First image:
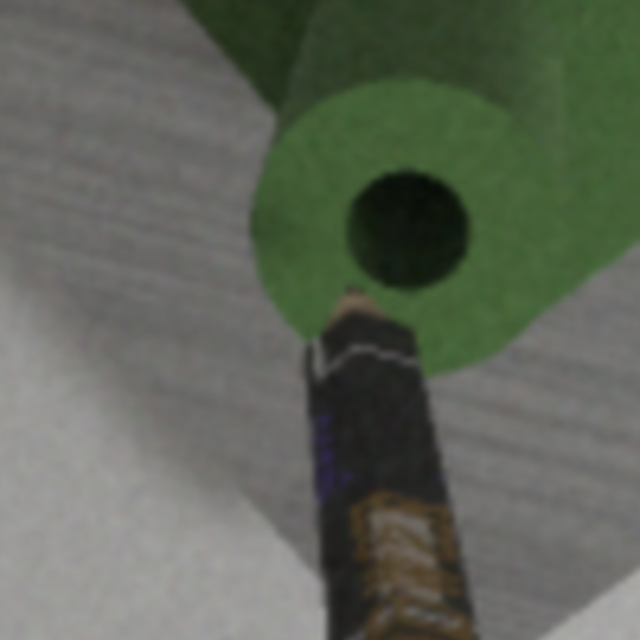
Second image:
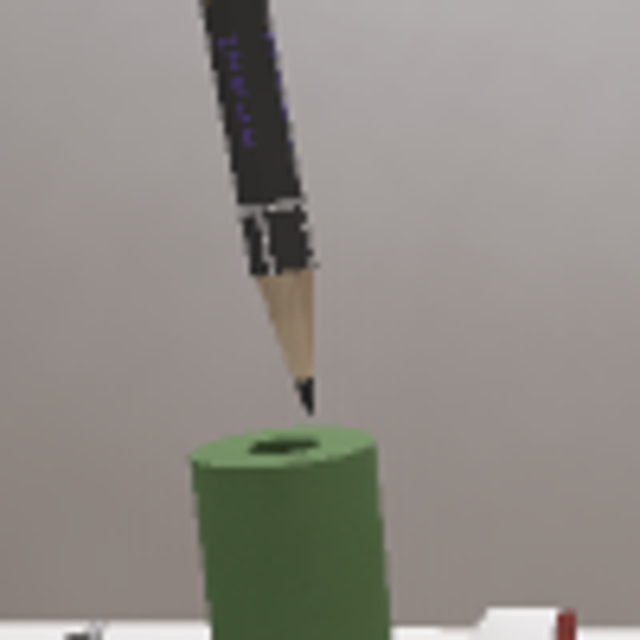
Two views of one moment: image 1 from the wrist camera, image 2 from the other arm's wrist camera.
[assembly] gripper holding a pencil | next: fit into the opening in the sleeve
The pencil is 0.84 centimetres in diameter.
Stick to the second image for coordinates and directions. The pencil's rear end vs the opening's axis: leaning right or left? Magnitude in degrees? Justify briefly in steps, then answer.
Leading end at [310, 413]
30 mm back along its center line: [265, 169]
If it were straight, that would be at [285, 167]
The difference has a component of 20.5 px left
At about 8.51 px/mm, that's 20.5 / 8.51 = 2.4 mm
Its rear end leans asin(2.4 / 30) = 5° that way, so its leading end points right
Answer: Left, 5°
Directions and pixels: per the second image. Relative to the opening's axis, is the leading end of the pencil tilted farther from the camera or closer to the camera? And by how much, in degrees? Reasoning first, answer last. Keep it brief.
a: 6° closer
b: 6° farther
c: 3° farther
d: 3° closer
If it were straight, the pencil would be seen about 79° from end-on
It's seen about 85° from end-on
Its rear end leans 85 - 79 = 6° farther from the camera, so its leading end points closer to the camera
Answer: a
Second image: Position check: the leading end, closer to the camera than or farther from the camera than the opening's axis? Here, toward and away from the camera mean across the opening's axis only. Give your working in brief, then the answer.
The second image: leading end at [310, 413], opening at [282, 446]
The first image: leading end at [352, 290], opening at [407, 230]
Let g be the gap along the axis, d the offset away from the second image's camera, and s the offset to the right in the second image
s ≈ 3.7 mm
In the second image it looks 3.6 mm out along the axis: 0.98 g + 0.2 d = 3.6
In the first image it looks -3.2 mm across the axis (right is positive): 1.0 d - 0.06 s = -3.2
Solving: g = 4.3 mm, d = -3.0 mm
Answer: Closer
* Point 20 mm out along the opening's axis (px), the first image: [393, 330]
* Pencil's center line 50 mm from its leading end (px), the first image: [392, 558]
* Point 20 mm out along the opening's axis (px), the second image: [266, 286]
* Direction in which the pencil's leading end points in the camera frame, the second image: [0.15, 0.97, 0.16]
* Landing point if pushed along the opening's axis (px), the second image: [314, 448]
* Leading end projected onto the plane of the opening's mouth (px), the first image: [356, 270]
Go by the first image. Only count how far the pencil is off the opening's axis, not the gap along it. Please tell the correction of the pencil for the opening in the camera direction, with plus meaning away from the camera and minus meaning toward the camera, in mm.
-3.6 mm
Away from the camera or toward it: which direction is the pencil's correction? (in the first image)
Toward the camera.
